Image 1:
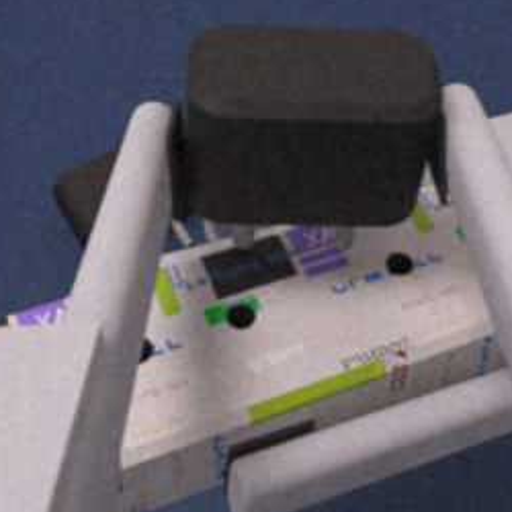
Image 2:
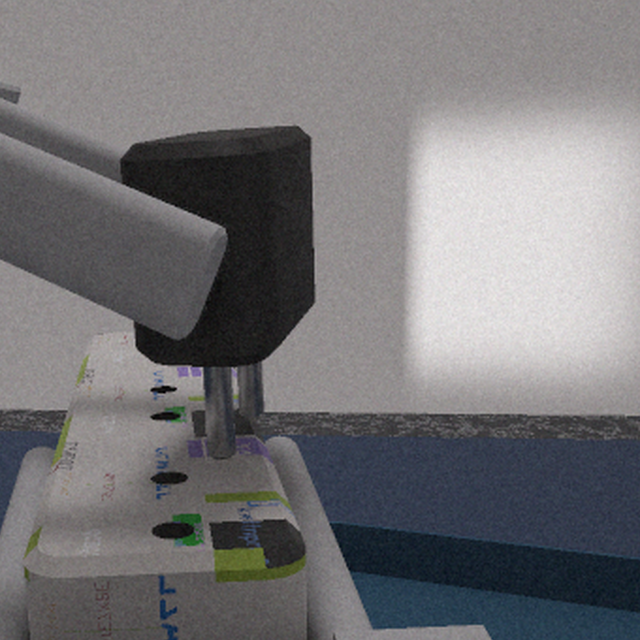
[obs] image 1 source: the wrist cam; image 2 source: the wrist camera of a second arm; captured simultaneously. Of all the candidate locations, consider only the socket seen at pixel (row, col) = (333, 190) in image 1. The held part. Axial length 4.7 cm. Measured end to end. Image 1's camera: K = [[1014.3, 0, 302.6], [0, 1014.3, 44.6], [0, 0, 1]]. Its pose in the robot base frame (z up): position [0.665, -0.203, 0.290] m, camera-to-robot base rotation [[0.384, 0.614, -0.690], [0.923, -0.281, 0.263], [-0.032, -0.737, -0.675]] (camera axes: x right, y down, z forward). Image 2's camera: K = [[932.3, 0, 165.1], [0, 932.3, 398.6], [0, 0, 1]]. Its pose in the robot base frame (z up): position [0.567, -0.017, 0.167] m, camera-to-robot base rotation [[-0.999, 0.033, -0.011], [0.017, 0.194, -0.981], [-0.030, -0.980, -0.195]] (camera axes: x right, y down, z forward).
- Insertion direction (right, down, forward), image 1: [-0.04, 0.75, 0.66]
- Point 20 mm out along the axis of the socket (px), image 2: [159, 296]
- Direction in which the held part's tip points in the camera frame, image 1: [-0.09, 0.74, 0.67]
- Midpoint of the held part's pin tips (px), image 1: [292, 241]
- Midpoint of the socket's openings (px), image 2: [164, 402]
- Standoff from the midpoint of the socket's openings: 0.7 mm

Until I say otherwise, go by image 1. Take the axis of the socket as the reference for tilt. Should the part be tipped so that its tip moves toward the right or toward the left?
Its tip should move toward the right.

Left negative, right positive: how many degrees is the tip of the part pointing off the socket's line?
-3°

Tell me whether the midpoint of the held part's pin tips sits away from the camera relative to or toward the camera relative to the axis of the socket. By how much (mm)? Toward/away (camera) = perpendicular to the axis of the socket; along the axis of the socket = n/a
Away, 19.1 mm

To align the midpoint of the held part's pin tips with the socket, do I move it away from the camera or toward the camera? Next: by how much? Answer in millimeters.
Toward, 19.1 mm
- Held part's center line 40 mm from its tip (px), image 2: [224, 184]

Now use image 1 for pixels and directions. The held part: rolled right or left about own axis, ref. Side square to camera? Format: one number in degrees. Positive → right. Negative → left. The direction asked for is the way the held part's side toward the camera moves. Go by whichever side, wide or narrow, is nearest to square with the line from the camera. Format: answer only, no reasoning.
8
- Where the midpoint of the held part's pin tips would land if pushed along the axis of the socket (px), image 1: [292, 243]
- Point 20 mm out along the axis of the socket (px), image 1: [185, 264]
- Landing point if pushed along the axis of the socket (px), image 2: [238, 438]

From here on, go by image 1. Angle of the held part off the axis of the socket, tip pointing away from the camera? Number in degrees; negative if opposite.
1

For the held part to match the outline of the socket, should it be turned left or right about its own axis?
Right
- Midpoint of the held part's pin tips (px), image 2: [237, 434]
